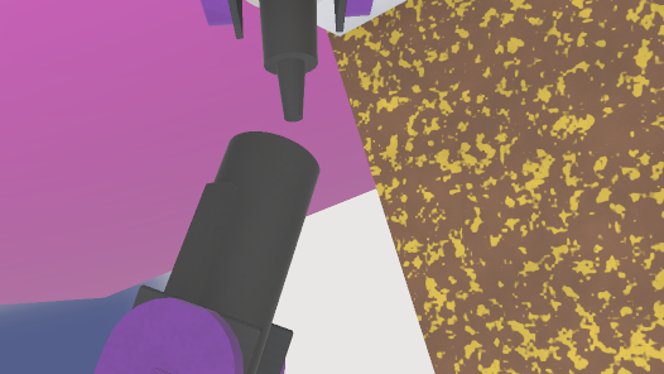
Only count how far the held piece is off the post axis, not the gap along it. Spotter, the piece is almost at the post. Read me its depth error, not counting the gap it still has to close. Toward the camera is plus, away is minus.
-1.7 mm
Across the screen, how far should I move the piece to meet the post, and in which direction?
3.3 mm to the right
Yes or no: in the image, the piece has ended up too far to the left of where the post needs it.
Yes
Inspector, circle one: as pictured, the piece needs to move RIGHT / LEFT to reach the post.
Right
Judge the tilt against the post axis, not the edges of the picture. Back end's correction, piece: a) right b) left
a
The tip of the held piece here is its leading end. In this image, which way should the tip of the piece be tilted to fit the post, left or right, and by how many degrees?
Left, 18.8 degrees
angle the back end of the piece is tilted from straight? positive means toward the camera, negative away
+12.3°
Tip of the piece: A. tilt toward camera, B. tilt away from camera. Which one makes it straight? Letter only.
A
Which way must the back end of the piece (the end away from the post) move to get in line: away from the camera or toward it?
Away from the camera
